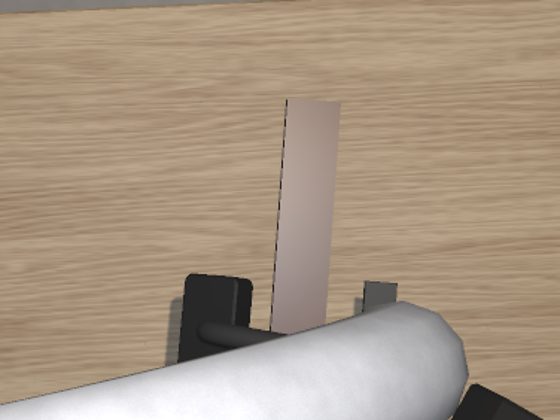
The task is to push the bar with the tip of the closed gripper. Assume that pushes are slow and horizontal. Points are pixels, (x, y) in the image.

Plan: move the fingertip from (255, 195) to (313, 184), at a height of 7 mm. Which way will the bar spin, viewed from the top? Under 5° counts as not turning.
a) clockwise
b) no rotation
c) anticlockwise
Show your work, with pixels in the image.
In the image, it goes mostly right.
The center of mass is at (304, 232).
The push's line passes above the center of mass.
Pushing right, above the center of mass, turns it clockwise.
Answer: a
